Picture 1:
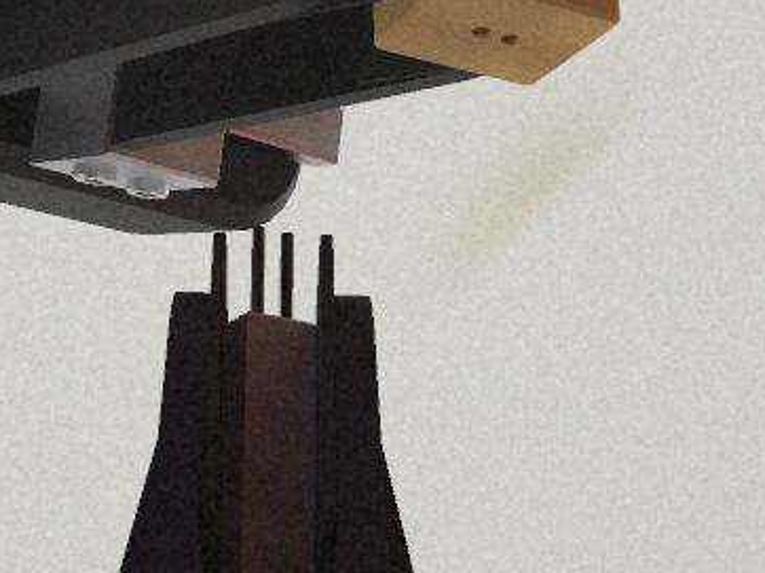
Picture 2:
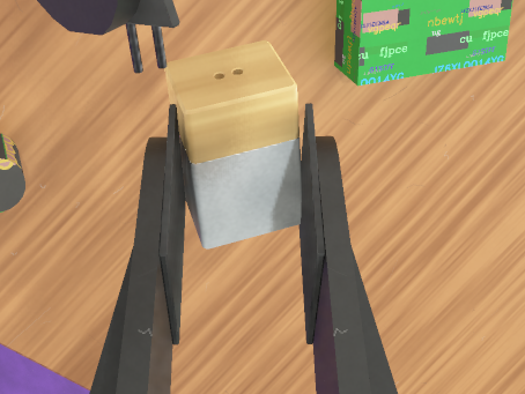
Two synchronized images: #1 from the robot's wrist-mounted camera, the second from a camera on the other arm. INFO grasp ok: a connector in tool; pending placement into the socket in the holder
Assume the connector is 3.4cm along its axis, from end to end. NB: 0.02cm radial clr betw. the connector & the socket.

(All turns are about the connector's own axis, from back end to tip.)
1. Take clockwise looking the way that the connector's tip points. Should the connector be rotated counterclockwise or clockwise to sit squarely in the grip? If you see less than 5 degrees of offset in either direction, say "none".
Counterclockwise

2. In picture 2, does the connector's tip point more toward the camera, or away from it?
Away

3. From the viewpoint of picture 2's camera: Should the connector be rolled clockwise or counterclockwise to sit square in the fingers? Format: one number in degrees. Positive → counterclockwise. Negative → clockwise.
29

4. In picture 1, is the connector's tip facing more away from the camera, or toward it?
Away
